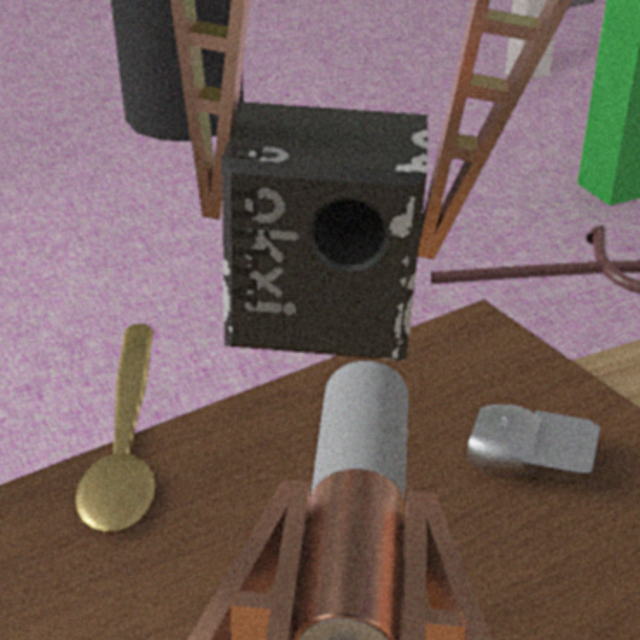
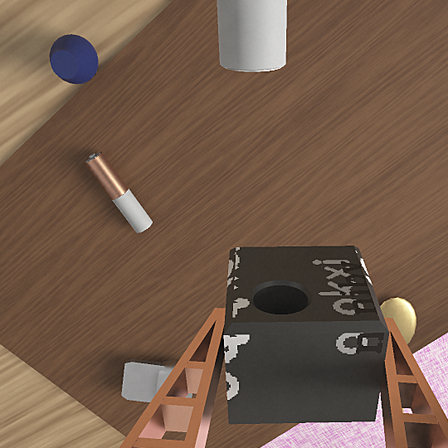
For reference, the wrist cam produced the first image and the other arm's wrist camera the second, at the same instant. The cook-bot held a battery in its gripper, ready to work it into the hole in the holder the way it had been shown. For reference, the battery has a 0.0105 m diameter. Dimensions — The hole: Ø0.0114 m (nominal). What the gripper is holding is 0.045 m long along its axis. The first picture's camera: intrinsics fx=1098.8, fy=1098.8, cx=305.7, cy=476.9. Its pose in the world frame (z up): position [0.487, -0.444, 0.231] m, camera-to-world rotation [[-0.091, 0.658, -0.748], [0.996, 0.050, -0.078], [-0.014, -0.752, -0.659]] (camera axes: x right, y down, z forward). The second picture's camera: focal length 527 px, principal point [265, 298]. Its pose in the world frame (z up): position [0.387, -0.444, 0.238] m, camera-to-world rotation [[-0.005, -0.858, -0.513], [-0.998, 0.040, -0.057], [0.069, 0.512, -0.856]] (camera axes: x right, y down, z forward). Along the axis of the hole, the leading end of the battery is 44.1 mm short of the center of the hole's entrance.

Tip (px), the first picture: [366, 394]
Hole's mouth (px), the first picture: [348, 235]
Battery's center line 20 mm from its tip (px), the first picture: [358, 495]
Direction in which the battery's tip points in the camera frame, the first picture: [0.09, -0.62, 0.78]
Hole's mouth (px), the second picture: [280, 296]
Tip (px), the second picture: [252, 66]
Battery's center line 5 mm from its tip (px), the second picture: [252, 31]
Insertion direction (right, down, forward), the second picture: [0.00, 0.84, 0.55]
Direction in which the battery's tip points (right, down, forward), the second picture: [0.00, 0.84, 0.55]
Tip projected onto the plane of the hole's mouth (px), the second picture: [256, 297]
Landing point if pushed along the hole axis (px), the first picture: [380, 236]
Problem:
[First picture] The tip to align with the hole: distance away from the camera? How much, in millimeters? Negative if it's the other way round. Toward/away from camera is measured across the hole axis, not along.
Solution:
0
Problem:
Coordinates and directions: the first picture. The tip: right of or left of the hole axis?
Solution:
Right
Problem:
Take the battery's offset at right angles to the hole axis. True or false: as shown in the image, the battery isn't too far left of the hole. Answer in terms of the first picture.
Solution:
True
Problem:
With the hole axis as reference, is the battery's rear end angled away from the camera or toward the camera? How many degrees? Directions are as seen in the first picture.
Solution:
0°
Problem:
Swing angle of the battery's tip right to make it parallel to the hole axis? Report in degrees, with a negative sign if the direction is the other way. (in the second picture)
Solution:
0
